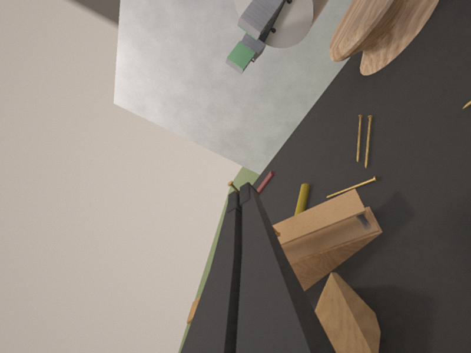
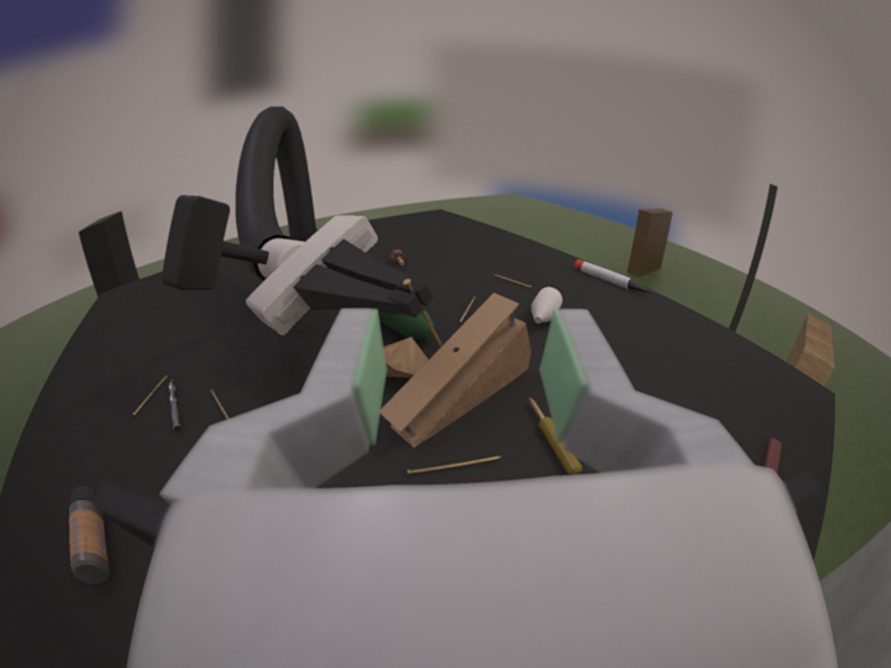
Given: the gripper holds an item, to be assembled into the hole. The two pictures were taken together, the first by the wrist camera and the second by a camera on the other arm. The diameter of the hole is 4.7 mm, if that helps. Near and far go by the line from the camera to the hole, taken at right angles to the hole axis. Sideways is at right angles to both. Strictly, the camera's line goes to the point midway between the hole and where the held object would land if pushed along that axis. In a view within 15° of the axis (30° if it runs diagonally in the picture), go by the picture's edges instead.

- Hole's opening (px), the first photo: [278, 234]
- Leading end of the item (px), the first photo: [280, 236]
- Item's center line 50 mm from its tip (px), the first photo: [239, 192]
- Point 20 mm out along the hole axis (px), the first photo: [263, 218]
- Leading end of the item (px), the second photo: [441, 346]
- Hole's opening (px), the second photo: [456, 349]
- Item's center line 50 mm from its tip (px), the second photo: [413, 293]
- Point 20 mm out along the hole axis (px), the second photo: [447, 330]
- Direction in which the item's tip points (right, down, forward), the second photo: [0.31, 0.63, 0.71]
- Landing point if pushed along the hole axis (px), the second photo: [443, 349]
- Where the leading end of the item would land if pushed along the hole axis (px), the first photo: [283, 239]
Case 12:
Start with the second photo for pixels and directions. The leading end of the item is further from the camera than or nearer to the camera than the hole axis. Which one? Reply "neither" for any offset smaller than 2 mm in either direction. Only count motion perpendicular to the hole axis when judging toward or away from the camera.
Further
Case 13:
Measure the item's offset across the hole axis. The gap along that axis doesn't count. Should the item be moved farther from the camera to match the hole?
No
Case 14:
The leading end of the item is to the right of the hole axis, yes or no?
No
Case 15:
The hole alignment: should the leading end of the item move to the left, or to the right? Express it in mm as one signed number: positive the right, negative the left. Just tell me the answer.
8
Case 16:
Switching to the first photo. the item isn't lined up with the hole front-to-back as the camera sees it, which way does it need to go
back, away from the camera
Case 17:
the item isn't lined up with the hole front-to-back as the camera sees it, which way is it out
forward, toward the camera
